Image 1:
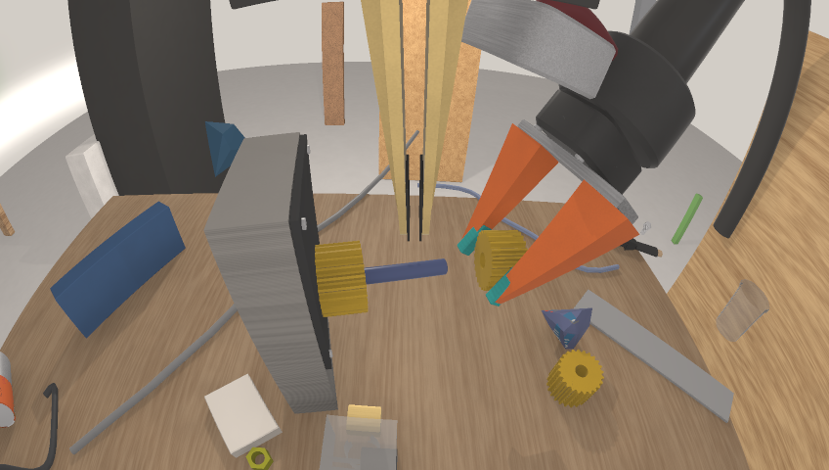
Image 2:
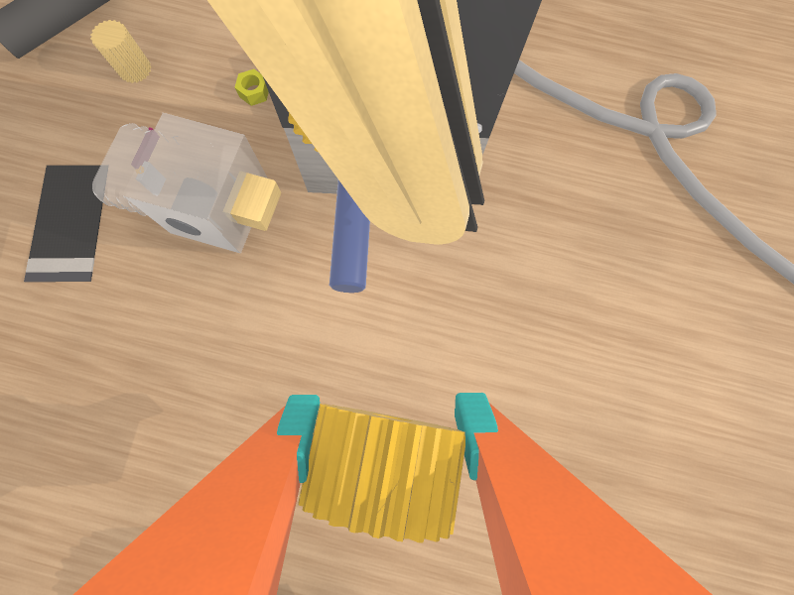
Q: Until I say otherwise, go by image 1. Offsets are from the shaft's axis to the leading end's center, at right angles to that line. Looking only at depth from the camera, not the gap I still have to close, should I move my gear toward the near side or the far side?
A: Toward the near side.
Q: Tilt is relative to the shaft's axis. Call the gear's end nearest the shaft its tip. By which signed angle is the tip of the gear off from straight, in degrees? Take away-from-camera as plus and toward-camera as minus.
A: +5°
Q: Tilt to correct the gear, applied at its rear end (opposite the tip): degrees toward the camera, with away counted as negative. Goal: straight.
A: -5°
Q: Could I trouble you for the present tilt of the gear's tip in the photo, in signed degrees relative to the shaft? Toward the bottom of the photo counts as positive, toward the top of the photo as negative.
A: -6°
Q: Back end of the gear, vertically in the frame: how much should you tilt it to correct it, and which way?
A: 6°, up
